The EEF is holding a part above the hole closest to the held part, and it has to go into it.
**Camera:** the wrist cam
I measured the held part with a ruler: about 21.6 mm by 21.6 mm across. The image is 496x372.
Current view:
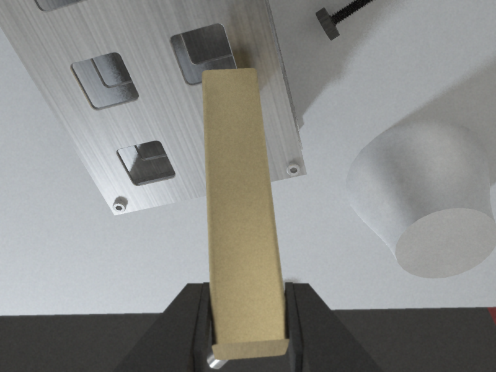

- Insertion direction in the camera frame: [0.00, -0.62, 0.78]

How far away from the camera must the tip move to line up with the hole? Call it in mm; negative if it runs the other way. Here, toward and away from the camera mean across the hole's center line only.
-9.1
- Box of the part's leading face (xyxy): [201, 67, 257, 107]
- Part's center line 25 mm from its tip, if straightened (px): [227, 120]
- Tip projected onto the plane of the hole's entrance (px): [230, 81]
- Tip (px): [229, 88]

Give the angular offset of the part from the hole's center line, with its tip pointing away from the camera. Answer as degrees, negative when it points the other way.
-19

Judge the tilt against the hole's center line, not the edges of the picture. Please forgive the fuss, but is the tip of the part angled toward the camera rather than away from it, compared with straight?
Yes
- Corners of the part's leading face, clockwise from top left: [201, 70], [257, 67], [255, 105], [204, 107]

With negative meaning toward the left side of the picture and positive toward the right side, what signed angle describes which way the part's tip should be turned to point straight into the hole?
+8°

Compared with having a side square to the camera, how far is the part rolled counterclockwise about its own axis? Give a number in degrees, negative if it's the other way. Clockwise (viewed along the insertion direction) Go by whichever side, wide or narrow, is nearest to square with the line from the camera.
-2
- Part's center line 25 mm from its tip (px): [233, 137]
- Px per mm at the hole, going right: 2.5

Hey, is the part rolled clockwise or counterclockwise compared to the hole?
Clockwise

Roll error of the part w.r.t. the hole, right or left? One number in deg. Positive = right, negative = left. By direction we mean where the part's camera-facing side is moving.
15
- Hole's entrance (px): [204, 56]
